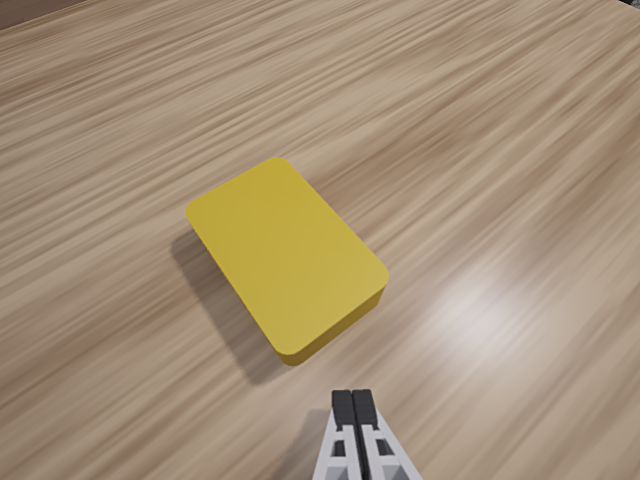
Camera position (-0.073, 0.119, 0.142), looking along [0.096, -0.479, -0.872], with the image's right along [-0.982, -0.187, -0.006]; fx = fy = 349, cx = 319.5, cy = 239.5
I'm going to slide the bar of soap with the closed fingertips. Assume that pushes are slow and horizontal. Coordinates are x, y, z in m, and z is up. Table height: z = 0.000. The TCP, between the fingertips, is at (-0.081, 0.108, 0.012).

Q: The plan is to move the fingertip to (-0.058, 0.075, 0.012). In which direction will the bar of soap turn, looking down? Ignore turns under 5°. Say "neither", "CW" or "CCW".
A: neither
